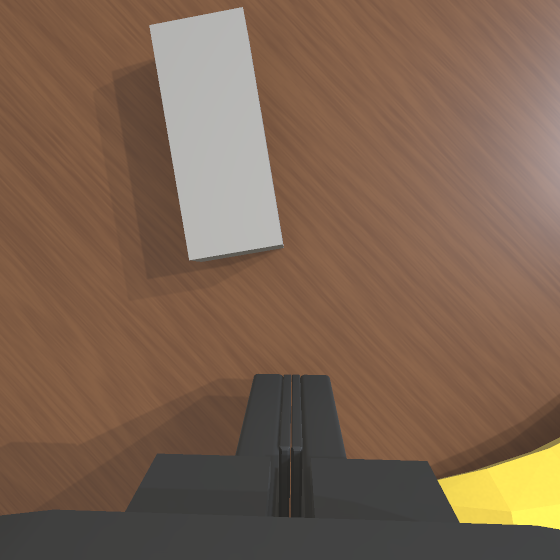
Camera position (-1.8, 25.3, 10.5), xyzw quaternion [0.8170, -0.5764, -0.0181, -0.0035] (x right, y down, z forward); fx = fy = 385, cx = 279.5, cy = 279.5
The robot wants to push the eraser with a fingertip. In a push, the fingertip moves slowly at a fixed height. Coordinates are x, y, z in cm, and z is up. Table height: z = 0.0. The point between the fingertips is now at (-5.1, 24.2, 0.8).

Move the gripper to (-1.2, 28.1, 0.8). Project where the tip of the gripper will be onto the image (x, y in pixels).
(196, 215)

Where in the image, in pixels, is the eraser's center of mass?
(220, 143)

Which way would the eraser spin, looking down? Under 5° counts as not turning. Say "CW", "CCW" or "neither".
CW

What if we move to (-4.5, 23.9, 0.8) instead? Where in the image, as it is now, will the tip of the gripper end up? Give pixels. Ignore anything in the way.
(307, 392)
